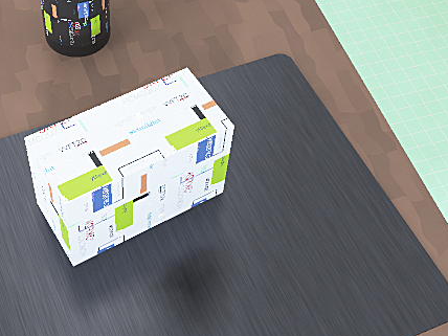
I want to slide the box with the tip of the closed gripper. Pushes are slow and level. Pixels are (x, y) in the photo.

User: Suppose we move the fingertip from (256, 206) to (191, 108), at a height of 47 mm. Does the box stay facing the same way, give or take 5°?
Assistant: No
